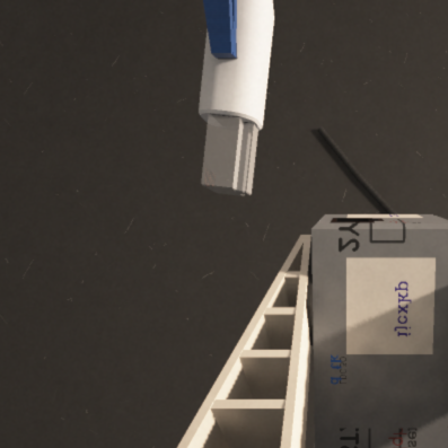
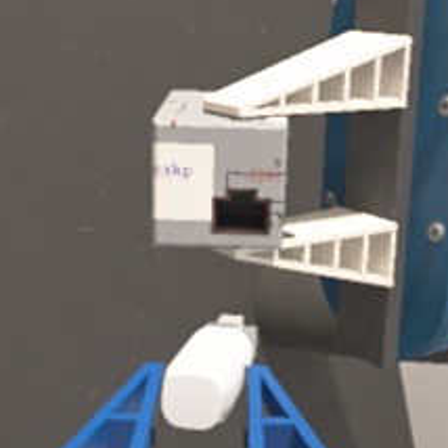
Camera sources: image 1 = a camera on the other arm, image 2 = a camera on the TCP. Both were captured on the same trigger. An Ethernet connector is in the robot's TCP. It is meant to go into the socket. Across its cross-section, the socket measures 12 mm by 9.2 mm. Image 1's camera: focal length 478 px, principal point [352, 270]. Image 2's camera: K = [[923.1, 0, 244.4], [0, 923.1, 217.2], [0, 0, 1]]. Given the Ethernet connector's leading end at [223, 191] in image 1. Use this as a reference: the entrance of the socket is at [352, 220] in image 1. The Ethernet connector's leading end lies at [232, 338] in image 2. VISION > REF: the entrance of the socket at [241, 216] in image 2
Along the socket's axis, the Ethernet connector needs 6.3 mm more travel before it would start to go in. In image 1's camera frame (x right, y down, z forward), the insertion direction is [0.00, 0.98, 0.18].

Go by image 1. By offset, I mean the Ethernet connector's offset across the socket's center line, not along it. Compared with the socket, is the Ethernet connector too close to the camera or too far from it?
Too far
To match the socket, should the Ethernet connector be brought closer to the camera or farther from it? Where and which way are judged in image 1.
Closer
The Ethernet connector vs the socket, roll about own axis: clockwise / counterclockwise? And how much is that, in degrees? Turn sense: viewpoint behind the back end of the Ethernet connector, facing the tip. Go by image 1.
0 deg
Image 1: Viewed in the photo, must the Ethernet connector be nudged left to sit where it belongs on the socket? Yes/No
No
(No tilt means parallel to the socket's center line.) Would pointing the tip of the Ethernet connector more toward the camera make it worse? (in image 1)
Yes
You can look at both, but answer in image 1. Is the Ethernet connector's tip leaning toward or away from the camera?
It's leaning toward the camera.
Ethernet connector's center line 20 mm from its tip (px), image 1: [233, 100]
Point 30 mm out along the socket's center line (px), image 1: [352, 75]
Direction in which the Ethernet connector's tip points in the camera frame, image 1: [-0.11, 0.99, 0.02]
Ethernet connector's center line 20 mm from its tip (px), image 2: [216, 362]
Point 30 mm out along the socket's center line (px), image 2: [240, 252]
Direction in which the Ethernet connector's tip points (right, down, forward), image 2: [0.15, -0.13, 0.98]
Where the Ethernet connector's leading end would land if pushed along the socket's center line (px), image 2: [232, 328]
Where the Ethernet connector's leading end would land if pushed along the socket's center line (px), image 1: [225, 219]
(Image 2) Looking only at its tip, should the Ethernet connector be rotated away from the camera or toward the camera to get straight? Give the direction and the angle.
Toward the camera, 7°
